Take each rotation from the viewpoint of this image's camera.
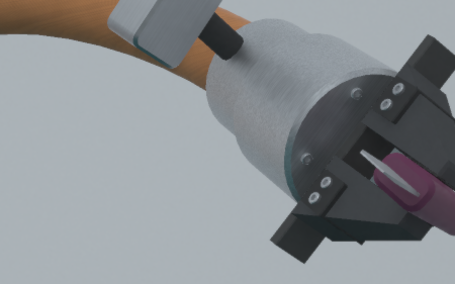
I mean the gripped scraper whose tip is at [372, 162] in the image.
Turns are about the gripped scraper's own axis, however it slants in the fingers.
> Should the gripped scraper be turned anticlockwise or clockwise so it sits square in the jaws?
Anticlockwise
